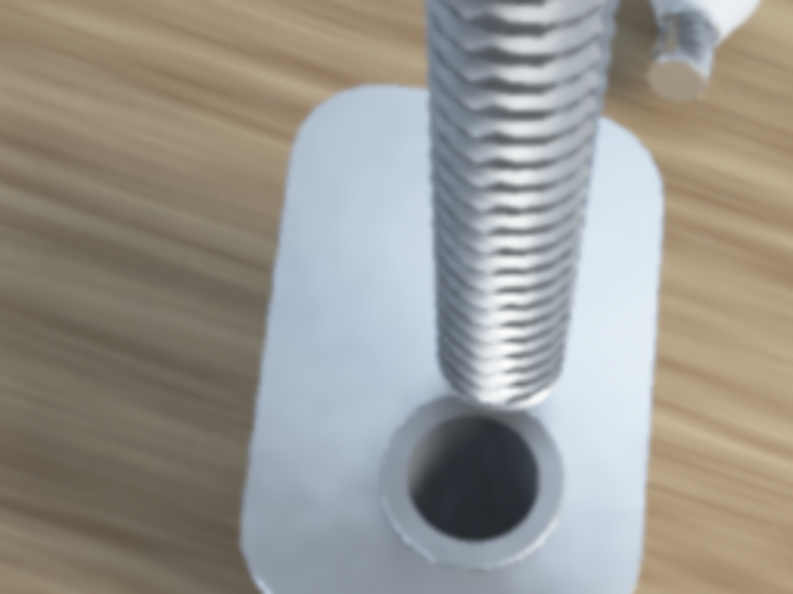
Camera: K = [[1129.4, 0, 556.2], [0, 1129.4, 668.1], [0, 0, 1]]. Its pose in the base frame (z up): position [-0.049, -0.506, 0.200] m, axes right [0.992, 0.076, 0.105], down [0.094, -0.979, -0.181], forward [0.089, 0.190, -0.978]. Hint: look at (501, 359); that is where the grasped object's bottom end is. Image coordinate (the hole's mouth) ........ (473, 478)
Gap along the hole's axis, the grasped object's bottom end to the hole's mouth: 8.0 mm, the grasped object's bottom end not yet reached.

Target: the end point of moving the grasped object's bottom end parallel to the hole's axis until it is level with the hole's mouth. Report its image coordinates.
(497, 387)
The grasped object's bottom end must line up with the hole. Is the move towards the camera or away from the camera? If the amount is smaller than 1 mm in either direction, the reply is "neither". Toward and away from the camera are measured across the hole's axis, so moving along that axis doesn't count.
towards
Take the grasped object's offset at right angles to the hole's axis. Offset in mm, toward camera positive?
-12.6 mm
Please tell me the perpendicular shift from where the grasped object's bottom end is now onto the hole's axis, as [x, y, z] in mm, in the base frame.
[-2.0, -12.5, 0.0]
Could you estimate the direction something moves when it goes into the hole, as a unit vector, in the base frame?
[0.00, 0.00, -1.00]
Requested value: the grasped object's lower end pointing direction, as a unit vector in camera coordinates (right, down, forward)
[-0.08, 0.36, 0.93]
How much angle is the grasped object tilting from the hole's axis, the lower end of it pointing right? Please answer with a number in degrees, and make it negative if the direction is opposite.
+2.4
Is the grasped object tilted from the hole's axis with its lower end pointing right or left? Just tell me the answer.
right
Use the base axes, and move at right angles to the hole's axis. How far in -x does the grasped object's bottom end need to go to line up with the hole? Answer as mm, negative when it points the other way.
+2.0
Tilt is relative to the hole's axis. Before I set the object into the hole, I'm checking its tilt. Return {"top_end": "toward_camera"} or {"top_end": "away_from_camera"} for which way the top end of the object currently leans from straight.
{"top_end": "away_from_camera"}
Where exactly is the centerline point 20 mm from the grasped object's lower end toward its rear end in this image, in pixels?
(507, 243)
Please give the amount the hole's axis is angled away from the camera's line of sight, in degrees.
20.1
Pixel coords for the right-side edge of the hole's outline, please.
(539, 486)
